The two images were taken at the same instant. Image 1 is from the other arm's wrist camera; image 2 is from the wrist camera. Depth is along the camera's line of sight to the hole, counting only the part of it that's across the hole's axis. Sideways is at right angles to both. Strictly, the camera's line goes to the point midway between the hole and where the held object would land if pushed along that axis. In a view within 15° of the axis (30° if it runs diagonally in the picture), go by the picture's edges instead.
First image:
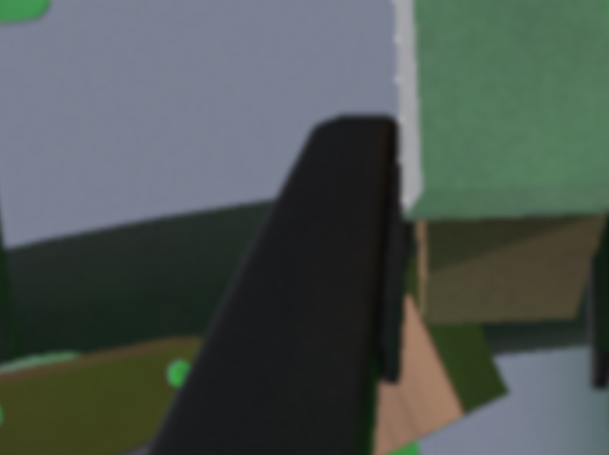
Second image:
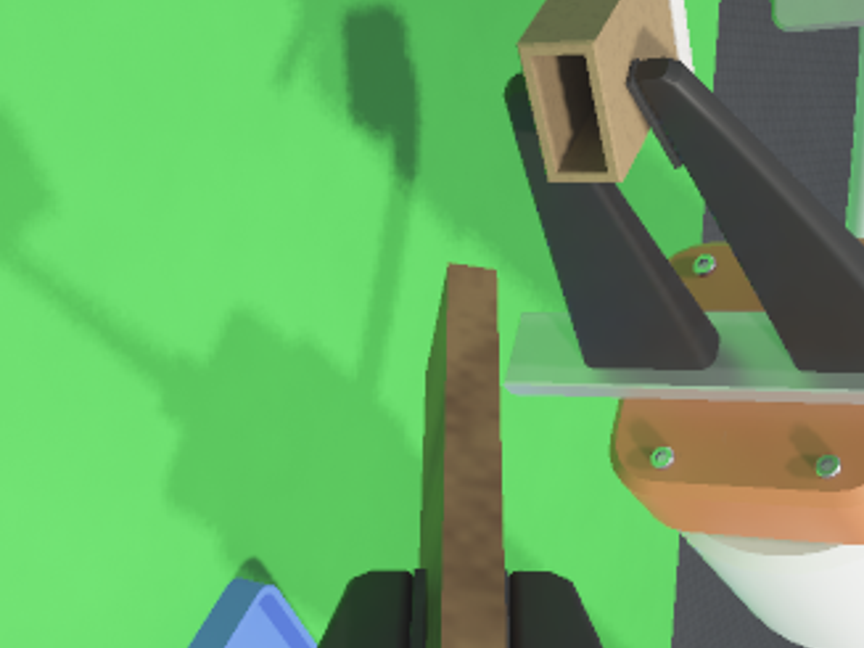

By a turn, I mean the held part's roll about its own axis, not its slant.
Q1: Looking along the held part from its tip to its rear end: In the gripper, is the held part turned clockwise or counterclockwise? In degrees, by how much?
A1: Counterclockwise, 10 deg
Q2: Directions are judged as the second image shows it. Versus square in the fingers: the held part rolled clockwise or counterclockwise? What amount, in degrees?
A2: Clockwise, 10 deg
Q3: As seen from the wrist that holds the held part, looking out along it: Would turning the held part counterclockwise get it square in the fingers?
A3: Yes
